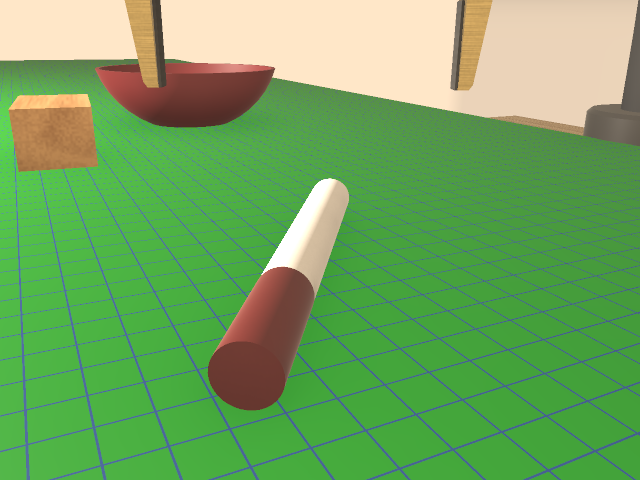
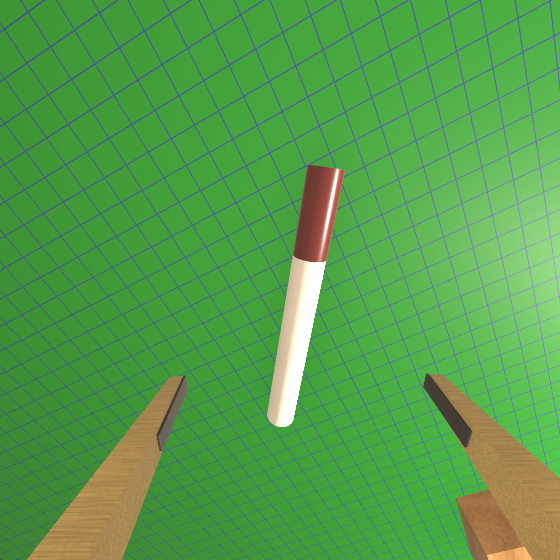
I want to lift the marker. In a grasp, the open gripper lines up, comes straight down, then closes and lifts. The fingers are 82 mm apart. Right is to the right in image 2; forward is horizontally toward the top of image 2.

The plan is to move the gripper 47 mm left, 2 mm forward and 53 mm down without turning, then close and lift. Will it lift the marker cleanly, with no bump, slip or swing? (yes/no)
no

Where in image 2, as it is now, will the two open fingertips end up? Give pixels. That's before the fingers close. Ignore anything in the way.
(126, 308) and (285, 307)

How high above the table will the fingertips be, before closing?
6 mm
